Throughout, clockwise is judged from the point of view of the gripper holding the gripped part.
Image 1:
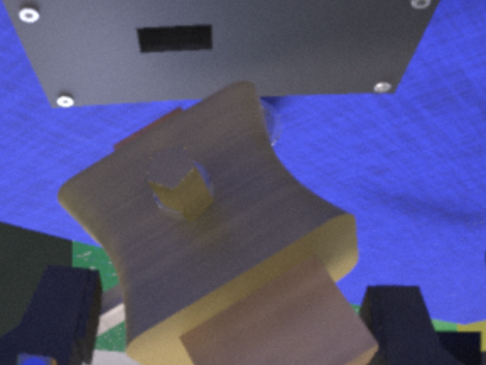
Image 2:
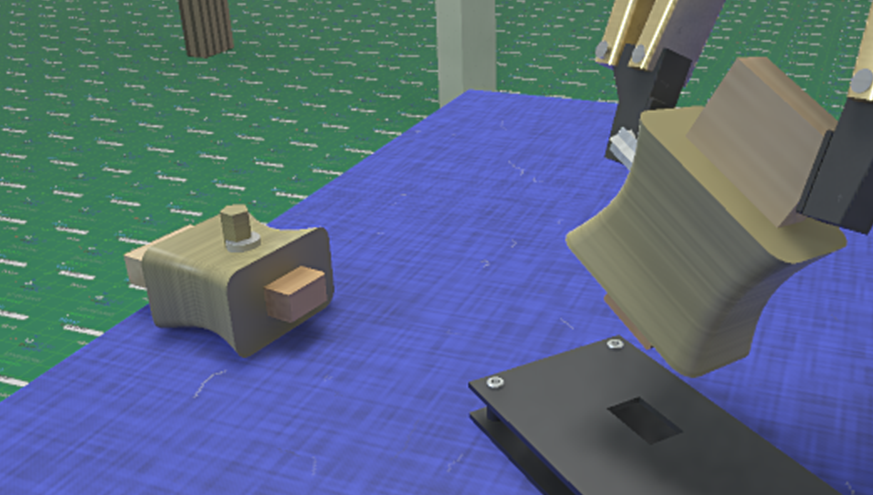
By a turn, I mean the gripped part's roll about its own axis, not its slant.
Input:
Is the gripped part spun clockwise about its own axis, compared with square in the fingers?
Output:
No
